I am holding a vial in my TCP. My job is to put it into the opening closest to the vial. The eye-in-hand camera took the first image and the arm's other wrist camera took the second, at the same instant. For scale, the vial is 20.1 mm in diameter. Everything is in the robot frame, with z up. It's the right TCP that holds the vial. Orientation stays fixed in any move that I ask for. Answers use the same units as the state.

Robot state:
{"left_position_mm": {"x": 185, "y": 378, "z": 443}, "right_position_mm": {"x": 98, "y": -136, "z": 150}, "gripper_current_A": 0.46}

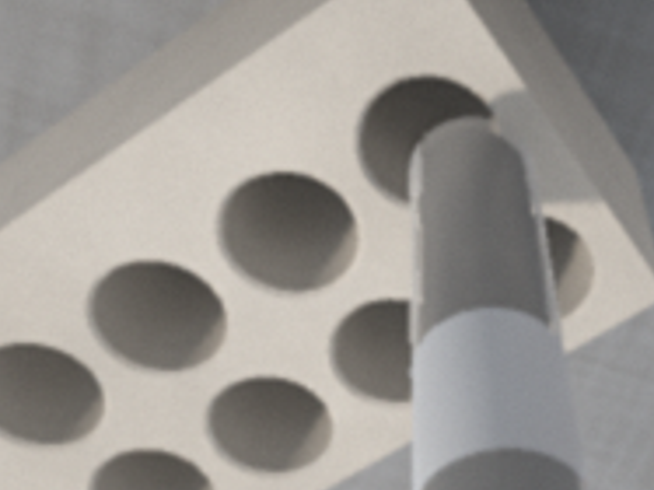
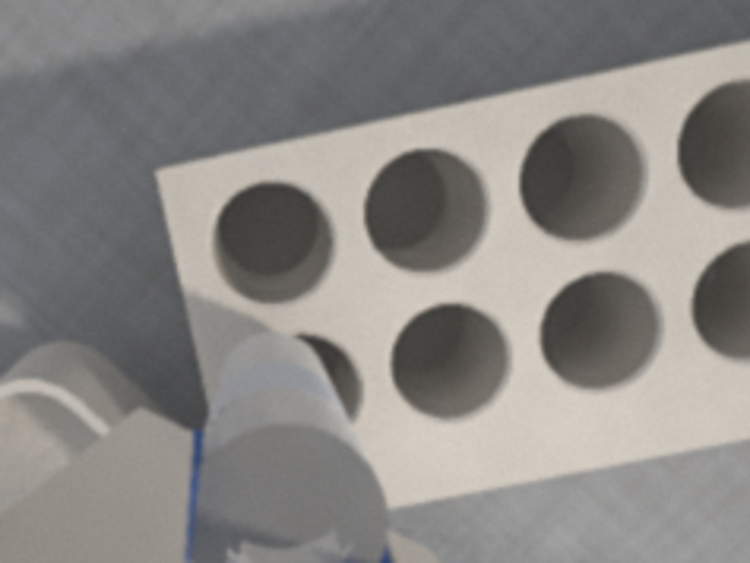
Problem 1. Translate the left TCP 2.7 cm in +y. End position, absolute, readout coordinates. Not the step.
{"x": 185, "y": 405, "z": 443}

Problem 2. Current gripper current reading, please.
0.46 A
